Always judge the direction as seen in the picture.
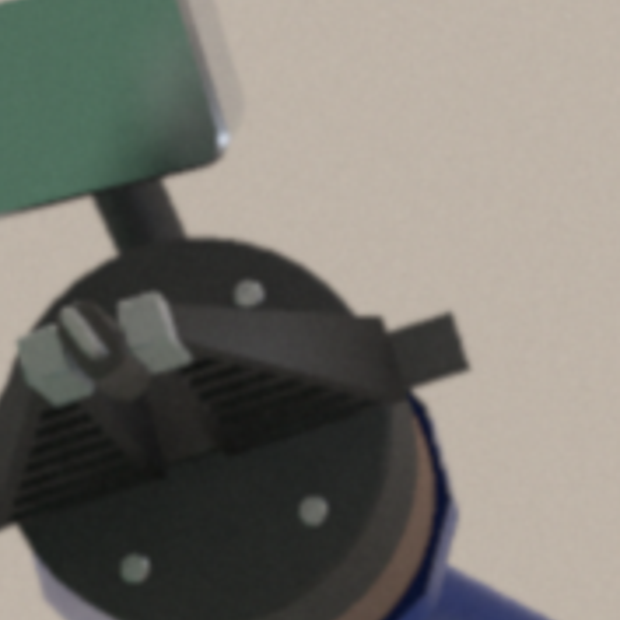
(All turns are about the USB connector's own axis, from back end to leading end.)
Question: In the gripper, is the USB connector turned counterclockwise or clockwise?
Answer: Counterclockwise
